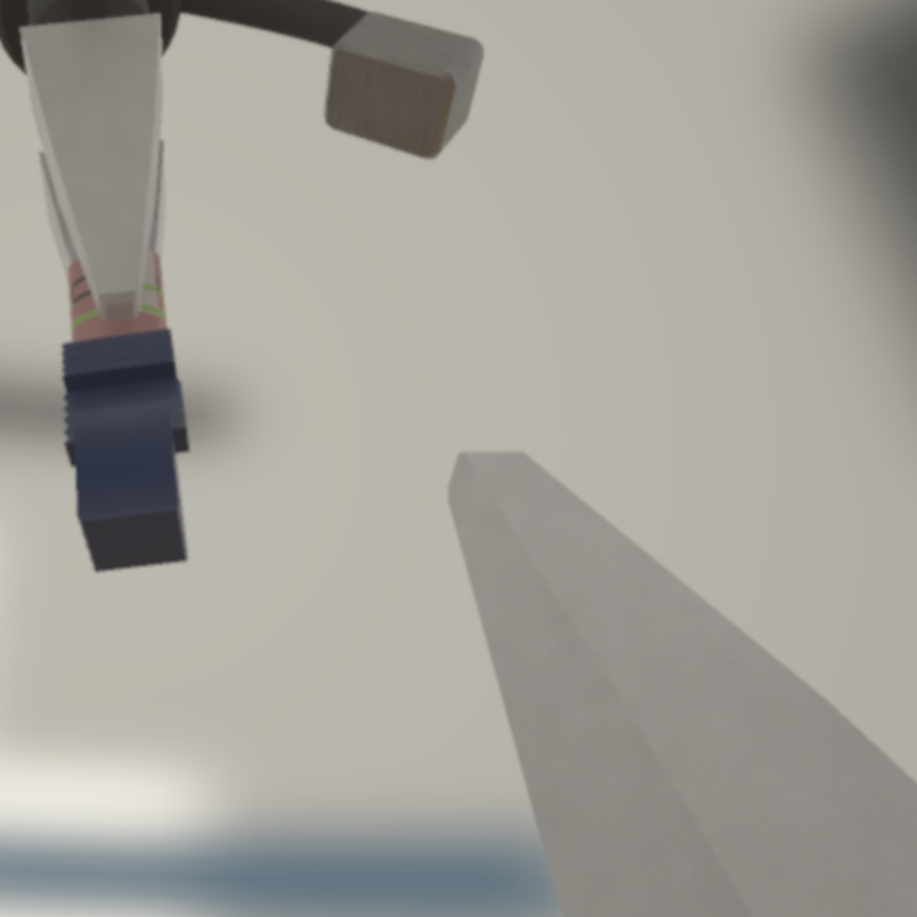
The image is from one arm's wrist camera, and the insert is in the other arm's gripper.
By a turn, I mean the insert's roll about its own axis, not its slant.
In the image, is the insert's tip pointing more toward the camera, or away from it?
Toward

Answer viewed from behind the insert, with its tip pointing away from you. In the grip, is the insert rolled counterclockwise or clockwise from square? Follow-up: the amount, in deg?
Clockwise, 5°

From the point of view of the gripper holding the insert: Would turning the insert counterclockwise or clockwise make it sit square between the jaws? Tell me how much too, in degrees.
Counterclockwise, 5°
